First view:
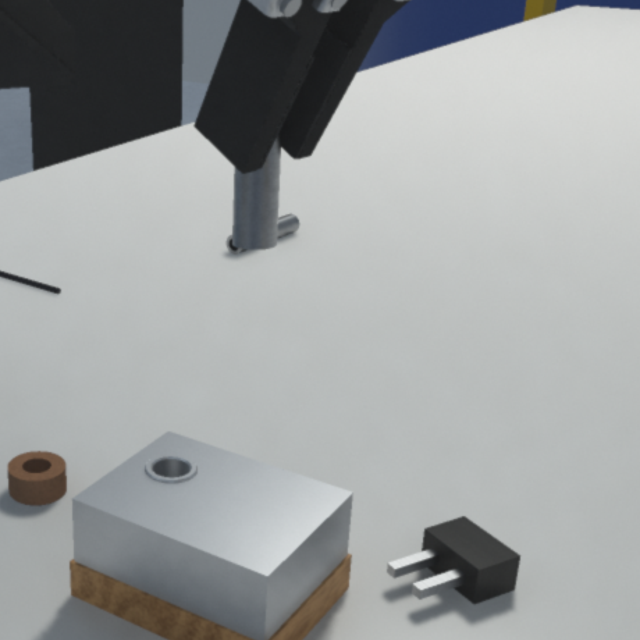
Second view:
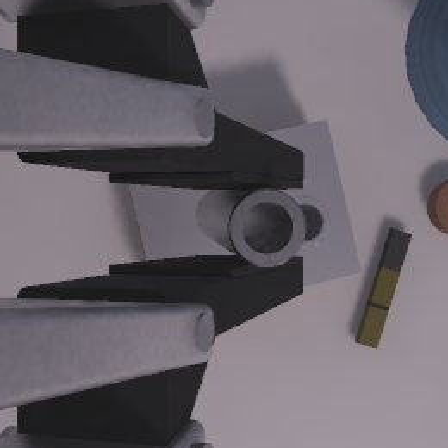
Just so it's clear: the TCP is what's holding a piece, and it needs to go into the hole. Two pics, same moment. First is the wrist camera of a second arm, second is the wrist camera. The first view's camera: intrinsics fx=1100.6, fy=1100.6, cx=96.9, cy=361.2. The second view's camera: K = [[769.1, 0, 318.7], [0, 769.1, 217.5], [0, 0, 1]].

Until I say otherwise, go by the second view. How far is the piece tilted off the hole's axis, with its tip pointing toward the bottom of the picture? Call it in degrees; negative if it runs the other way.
-2.2

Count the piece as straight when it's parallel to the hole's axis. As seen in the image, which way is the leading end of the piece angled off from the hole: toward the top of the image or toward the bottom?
top

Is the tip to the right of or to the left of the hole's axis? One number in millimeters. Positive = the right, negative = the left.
-33.0

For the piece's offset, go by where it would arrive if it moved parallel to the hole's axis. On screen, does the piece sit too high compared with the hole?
Yes

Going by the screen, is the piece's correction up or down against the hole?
The correction is down on the screen.

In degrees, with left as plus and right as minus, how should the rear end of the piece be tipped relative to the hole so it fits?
+2.6°
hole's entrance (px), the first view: (171, 466)
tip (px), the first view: (254, 243)
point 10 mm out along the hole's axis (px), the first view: (171, 439)
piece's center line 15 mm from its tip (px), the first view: (256, 186)
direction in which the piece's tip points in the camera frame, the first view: [0.02, 0.93, 0.37]
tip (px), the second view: (222, 214)
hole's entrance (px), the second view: (305, 222)
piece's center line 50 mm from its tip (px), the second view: (262, 226)
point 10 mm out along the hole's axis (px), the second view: (311, 222)
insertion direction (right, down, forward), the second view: [-0.20, 0.00, 0.98]
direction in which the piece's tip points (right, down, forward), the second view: [-0.24, -0.04, 0.97]
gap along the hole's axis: 82.5 mm
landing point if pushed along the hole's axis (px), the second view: (203, 215)
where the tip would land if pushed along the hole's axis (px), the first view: (243, 512)

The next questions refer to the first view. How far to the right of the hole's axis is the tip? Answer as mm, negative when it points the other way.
22.0

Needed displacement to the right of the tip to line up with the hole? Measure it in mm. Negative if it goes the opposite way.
-22.0
